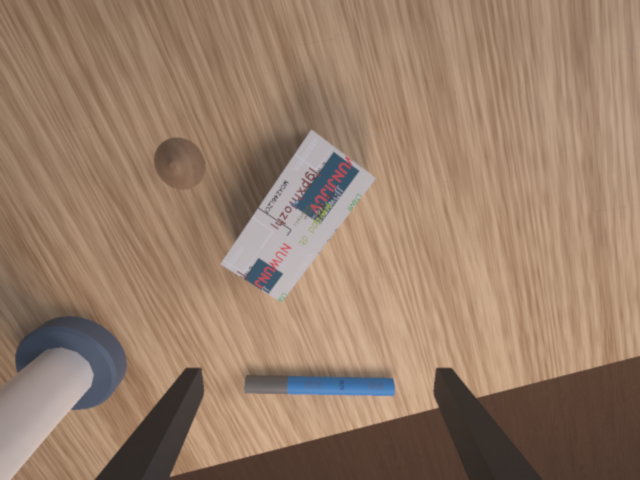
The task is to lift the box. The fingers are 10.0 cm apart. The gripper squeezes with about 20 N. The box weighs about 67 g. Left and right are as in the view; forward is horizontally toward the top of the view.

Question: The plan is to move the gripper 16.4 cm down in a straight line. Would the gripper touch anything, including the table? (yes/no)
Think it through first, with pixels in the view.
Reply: Path of the gripper's tip: (318, 379) to (319, 252)
Height above the table: 15.6 cm to -0.7 cm
After 11.3 cm, a finger hits the box at (249, 282).
Answer: yes
